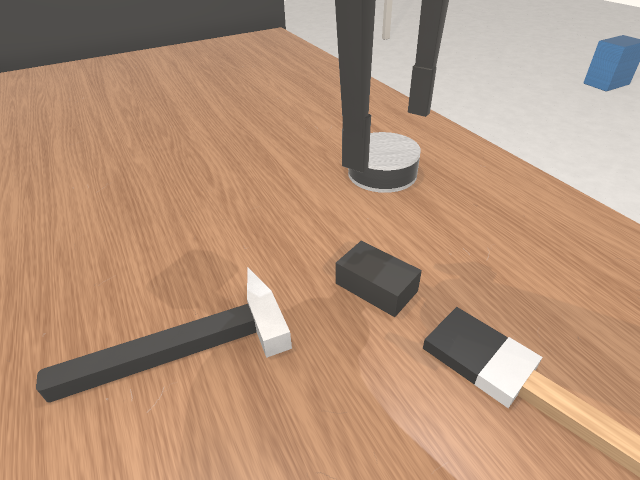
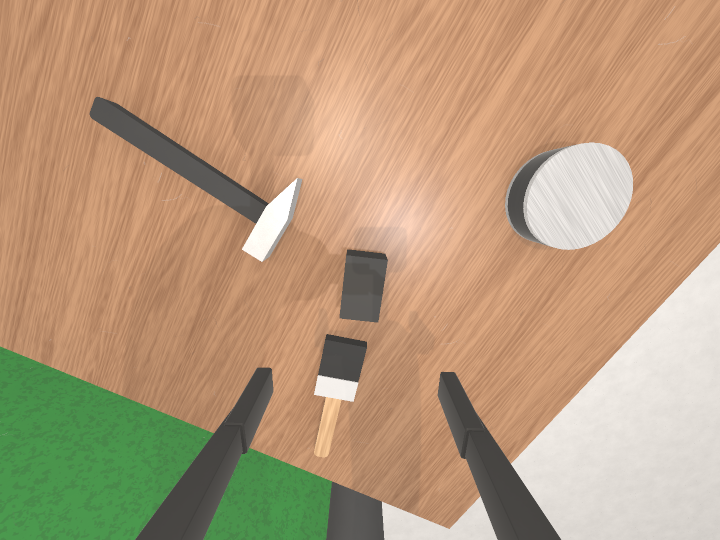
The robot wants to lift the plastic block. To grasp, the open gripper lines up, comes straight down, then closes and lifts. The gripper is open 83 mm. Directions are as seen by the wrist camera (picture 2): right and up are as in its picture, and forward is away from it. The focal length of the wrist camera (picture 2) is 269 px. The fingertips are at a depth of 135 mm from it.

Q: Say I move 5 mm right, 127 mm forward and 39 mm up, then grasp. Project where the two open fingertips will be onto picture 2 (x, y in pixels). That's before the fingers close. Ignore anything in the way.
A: (320, 286) and (406, 288)

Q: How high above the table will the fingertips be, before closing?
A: 17 mm

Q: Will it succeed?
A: Yes

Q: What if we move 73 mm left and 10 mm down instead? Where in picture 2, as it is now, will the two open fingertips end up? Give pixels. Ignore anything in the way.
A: (127, 399) and (293, 402)

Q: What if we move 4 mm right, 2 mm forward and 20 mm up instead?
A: (282, 338) and (446, 342)

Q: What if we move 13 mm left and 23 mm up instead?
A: (247, 333) and (413, 337)

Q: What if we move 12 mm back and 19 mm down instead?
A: (264, 432) and (446, 436)

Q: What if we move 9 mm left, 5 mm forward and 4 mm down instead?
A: (258, 384) and (418, 388)

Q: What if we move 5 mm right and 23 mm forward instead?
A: (294, 363) and (435, 367)

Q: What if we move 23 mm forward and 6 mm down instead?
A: (285, 373) and (427, 376)

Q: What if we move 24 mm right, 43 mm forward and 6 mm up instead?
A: (331, 344) and (456, 347)
